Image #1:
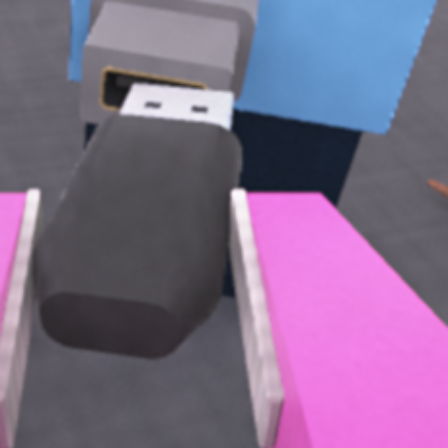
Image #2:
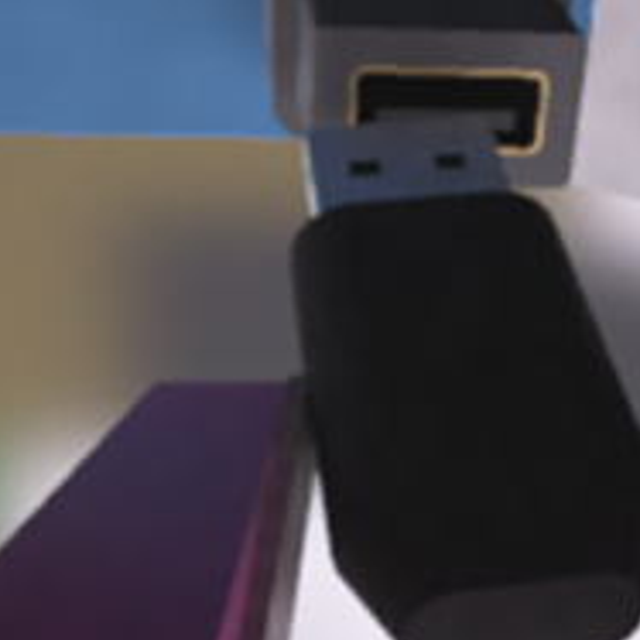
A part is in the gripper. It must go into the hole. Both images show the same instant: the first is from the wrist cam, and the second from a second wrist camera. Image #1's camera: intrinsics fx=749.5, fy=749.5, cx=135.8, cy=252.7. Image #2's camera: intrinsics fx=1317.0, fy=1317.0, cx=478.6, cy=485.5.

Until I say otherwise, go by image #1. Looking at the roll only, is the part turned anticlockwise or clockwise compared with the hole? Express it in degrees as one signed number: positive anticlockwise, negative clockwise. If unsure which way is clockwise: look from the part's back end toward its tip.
5

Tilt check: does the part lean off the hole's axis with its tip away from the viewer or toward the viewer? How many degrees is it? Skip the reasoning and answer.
away, 6°

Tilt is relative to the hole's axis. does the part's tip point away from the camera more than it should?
yes

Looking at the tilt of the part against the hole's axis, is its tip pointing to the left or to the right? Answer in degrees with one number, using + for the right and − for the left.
2

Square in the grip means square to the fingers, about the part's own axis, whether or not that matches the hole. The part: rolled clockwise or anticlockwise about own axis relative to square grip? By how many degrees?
clockwise, 1°

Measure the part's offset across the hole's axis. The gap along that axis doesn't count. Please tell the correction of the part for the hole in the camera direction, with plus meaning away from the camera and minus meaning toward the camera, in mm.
+2.0 mm

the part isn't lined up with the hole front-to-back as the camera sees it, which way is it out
forward, toward the camera
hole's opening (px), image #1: (152, 96)
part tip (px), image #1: (182, 105)
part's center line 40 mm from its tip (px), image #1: (112, 316)
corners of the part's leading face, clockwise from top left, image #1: (133, 83), (233, 92), (230, 127), (132, 117)
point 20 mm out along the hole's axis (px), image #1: (122, 191)
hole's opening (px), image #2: (448, 111)
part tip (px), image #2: (395, 151)
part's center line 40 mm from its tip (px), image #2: (520, 605)
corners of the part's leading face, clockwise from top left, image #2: (301, 127), (485, 113), (484, 173), (306, 188)
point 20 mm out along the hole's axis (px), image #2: (504, 247)
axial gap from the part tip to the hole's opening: 3.3 mm
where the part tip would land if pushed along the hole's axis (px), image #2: (389, 131)
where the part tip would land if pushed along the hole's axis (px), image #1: (185, 91)
